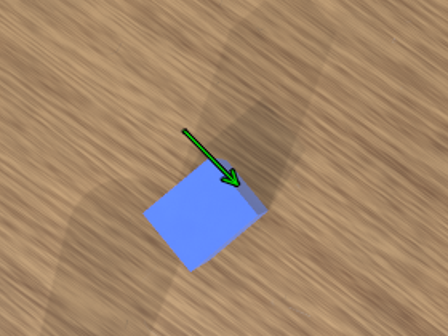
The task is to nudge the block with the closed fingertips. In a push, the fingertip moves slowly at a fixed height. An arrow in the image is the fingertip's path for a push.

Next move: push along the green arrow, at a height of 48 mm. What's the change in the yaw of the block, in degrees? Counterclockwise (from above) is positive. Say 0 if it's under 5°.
-41
